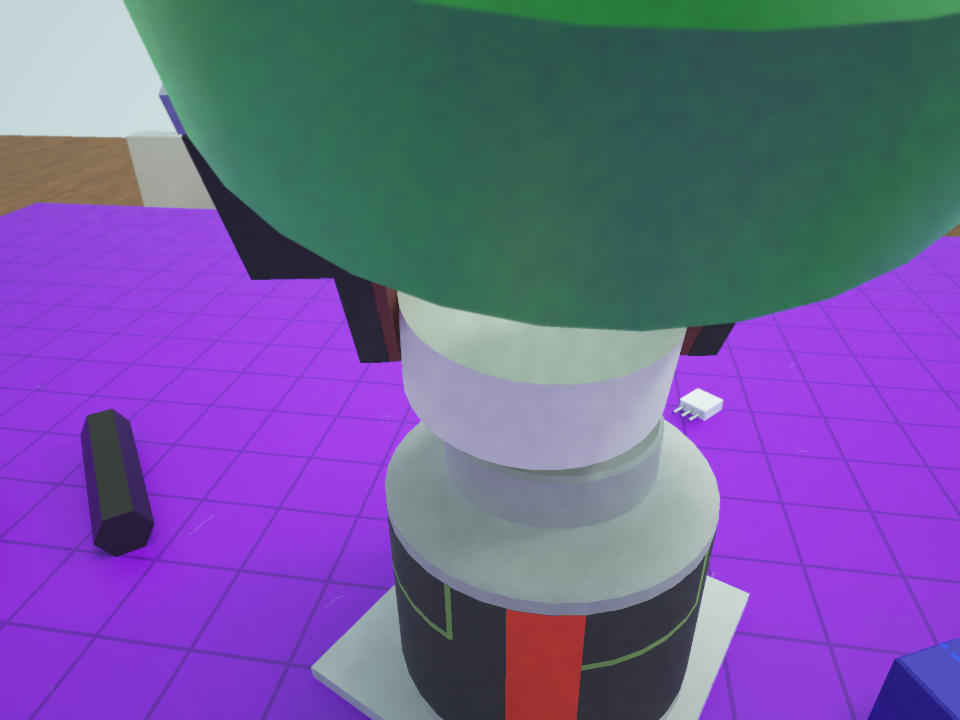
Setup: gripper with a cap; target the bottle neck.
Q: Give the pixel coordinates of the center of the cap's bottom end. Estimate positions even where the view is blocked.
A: [533, 371]

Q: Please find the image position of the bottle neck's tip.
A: [551, 408]

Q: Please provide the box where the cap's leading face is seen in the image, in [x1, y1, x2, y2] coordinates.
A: [402, 297, 666, 471]

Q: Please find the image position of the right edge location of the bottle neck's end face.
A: [659, 413]

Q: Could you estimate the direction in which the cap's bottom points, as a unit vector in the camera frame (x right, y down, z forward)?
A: [-0.03, 0.77, 0.64]

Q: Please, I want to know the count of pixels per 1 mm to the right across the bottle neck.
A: 4.9

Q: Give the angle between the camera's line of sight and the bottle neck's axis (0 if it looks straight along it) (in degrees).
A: 57°

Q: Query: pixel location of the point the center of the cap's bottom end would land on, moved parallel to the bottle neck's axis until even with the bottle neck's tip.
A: [532, 418]

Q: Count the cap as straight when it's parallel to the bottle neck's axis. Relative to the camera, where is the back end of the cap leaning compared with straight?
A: Toward the camera

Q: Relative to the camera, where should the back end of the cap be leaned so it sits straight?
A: Away from the camera

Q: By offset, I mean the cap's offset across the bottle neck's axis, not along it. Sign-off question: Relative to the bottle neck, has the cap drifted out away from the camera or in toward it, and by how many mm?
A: In toward the camera, 4 mm

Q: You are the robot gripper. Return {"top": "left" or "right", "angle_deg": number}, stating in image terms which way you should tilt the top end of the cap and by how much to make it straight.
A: {"top": "left", "angle_deg": 3}

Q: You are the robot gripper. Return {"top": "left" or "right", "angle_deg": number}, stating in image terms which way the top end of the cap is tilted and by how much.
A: {"top": "right", "angle_deg": 3}

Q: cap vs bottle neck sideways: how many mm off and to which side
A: 4 mm, left

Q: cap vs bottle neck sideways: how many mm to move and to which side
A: 4 mm, right
